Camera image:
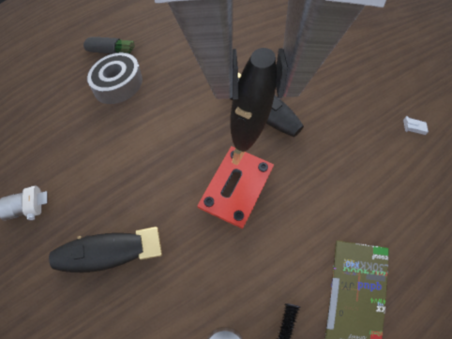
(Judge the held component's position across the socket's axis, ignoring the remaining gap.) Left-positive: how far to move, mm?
5 mm
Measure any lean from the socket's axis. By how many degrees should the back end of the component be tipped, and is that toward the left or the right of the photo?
4°, toward the left.
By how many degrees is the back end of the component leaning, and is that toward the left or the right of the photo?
4°, toward the right.
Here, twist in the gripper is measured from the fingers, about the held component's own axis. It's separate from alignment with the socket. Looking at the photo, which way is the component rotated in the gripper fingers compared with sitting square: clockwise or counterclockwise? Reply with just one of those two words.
clockwise
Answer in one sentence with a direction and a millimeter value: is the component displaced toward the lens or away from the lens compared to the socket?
It is displaced 8 mm away from the lens.
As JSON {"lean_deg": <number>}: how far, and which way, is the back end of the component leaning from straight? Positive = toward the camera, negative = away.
{"lean_deg": 2}
